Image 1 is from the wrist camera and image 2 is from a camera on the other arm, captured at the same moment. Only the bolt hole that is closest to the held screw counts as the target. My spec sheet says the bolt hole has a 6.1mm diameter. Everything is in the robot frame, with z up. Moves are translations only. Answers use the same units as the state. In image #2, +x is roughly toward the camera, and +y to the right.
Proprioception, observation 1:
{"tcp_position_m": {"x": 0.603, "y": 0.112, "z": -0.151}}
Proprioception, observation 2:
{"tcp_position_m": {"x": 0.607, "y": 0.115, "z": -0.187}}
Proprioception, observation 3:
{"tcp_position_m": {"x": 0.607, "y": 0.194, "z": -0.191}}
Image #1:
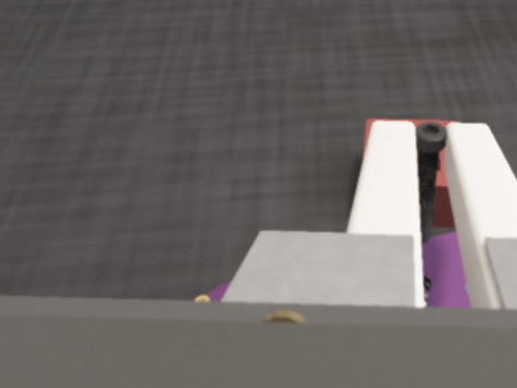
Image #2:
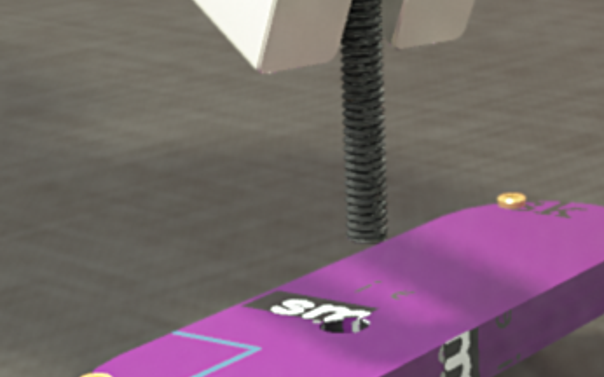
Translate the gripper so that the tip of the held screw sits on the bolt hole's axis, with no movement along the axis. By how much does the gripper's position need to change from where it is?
{"x": -0.005, "y": -0.003, "z": 0.000}
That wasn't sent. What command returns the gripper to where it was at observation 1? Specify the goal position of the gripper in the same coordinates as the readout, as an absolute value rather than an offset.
{"x": 0.603, "y": 0.112, "z": -0.151}
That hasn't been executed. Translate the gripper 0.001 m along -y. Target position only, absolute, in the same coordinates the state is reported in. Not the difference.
{"x": 0.607, "y": 0.193, "z": -0.191}
